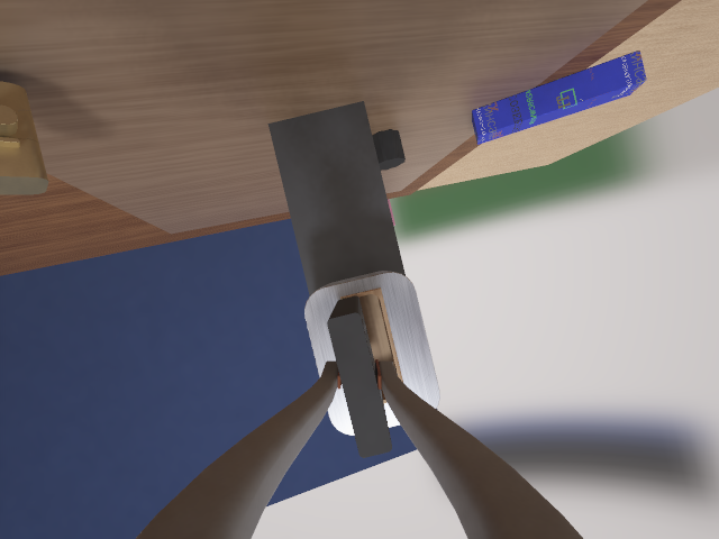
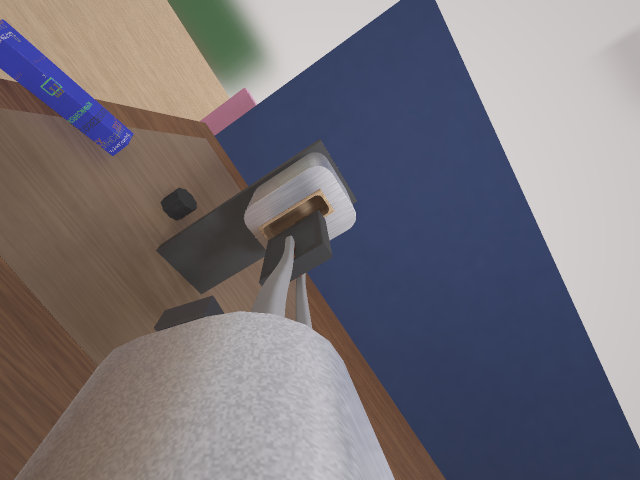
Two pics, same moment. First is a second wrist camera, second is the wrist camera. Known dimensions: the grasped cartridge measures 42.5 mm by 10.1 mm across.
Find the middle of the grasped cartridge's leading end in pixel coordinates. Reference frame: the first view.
(358, 344)
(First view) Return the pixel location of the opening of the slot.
(373, 347)
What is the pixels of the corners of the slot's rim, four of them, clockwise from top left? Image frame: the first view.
(344, 300), (378, 292), (402, 395), (369, 403)
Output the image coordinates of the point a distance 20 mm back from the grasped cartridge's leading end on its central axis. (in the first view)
(359, 357)
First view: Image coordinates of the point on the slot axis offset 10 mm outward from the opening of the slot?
(375, 353)
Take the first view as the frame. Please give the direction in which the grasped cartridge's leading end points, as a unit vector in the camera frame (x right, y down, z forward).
[-0.01, -0.02, 1.00]
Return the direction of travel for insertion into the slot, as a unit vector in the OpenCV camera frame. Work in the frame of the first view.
[0.00, -0.01, 1.00]
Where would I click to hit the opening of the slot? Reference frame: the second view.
(295, 220)
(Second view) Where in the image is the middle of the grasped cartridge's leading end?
(296, 231)
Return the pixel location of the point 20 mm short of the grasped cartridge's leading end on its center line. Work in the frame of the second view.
(296, 244)
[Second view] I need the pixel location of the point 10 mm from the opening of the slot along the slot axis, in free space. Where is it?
(295, 226)
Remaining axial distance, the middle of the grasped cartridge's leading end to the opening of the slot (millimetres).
2.3 mm
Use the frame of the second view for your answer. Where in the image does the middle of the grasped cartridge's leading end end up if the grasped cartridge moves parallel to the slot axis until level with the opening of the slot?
(296, 229)
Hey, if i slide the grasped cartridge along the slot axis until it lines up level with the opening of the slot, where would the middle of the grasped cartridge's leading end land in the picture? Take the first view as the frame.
(358, 343)
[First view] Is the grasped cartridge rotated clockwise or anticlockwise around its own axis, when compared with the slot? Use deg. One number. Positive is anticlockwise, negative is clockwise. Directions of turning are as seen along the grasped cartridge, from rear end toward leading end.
0
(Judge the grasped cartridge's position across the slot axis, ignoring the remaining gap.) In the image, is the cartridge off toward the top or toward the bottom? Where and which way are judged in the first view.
Top
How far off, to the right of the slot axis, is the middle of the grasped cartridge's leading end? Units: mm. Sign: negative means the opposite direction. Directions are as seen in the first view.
-6.8
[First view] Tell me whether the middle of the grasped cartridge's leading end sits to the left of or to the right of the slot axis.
Left
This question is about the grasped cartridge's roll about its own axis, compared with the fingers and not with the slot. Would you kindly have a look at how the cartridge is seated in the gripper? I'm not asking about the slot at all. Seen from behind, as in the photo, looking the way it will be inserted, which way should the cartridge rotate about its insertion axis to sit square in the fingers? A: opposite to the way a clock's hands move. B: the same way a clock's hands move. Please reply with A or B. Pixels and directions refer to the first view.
B
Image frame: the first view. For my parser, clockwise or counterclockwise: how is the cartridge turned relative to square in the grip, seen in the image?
counterclockwise
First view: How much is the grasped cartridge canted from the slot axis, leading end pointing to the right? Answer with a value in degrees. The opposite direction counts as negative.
0
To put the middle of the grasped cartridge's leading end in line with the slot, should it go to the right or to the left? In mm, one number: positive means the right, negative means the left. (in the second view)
-0.8
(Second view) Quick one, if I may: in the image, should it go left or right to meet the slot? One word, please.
left
